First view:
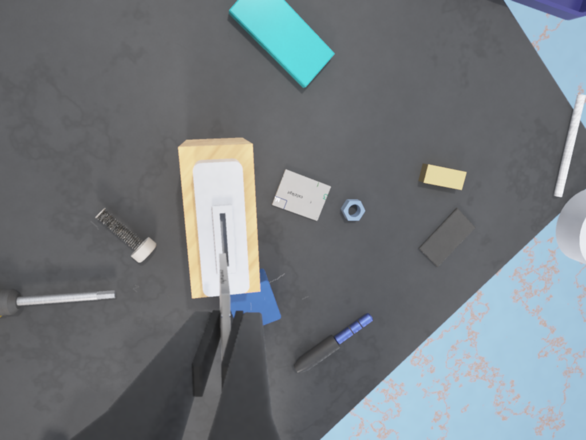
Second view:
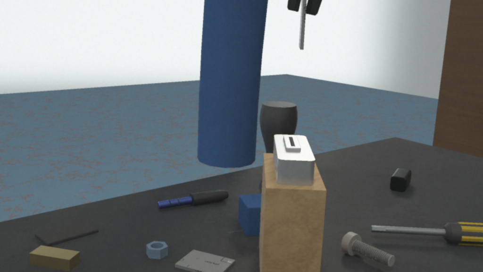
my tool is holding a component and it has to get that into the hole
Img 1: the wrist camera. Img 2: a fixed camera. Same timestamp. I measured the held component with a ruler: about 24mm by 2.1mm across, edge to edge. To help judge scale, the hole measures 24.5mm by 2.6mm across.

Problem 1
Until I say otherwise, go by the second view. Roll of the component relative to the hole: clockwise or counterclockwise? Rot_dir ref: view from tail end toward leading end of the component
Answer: clockwise
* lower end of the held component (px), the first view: (222, 290)
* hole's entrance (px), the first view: (224, 240)
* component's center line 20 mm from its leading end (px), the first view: (224, 318)
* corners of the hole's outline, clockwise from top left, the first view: (219, 213), (225, 212), (229, 266), (223, 267)
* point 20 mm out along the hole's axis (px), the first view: (225, 254)
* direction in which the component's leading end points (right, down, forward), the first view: [-0.18, -0.22, 0.96]
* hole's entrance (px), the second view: (291, 141)
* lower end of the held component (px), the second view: (301, 48)
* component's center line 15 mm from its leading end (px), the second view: (302, 22)
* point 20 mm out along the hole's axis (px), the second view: (293, 109)
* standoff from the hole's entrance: 57.0 mm
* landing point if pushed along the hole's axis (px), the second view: (295, 141)
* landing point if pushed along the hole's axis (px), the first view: (219, 240)
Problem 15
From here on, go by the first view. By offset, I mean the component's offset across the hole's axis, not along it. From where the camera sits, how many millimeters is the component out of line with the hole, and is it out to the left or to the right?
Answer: 2.1 mm, to the left
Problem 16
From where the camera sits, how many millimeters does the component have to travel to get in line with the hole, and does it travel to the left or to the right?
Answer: 2.1 mm, to the right
